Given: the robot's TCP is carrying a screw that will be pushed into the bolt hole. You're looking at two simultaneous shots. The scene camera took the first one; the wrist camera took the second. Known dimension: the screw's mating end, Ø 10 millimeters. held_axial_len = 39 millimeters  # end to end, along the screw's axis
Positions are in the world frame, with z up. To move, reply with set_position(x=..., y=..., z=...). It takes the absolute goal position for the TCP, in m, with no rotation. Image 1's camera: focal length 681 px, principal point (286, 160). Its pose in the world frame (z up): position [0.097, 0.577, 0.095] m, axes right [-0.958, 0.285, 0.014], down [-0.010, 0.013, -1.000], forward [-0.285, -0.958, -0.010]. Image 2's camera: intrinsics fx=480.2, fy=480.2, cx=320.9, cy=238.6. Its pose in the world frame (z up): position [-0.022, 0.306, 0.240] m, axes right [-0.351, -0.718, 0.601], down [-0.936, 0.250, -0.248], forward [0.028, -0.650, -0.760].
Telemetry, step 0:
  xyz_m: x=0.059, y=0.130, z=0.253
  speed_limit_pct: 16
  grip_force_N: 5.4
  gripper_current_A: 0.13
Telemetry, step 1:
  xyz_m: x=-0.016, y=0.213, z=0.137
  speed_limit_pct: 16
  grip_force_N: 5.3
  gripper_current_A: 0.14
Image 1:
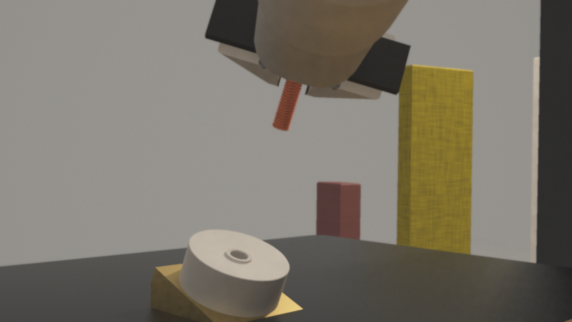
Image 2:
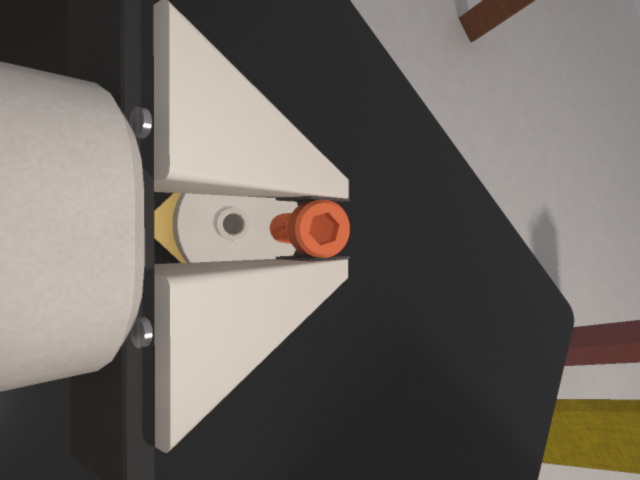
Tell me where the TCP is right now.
x=-0.016, y=0.213, z=0.137

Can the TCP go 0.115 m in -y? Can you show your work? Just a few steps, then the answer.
Now at x=-0.016, y=0.213, z=0.137
Move by x=0.000, y=-0.115, z=0.000
x: -0.016 + 0.000 = -0.016
y: 0.213 - 0.115 = 0.098
z: 0.137 + 0.000 = 0.137
So: set_position(x=-0.016, y=0.098, z=0.137)
